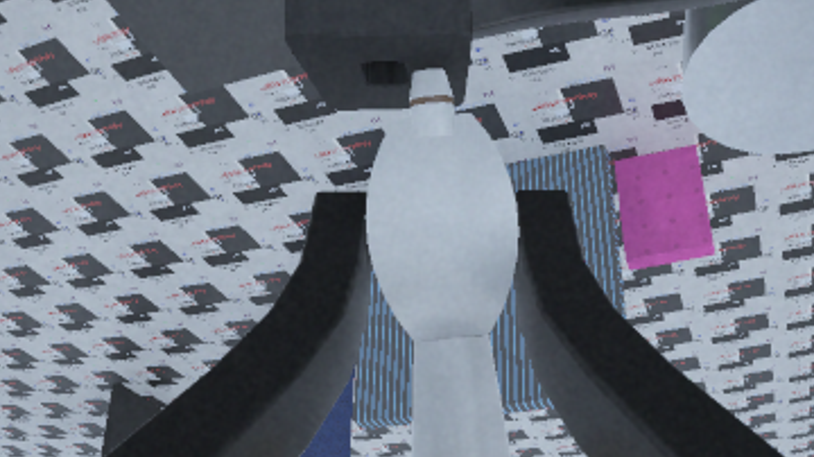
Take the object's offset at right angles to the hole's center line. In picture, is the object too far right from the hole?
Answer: Yes
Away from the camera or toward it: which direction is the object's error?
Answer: Toward the camera.
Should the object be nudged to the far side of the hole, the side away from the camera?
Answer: Yes
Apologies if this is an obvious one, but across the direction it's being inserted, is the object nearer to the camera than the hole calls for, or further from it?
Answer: nearer
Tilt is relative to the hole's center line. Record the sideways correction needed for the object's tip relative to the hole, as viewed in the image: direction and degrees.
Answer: Right, 4°
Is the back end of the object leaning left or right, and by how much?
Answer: Right, 4°
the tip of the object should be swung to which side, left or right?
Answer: right
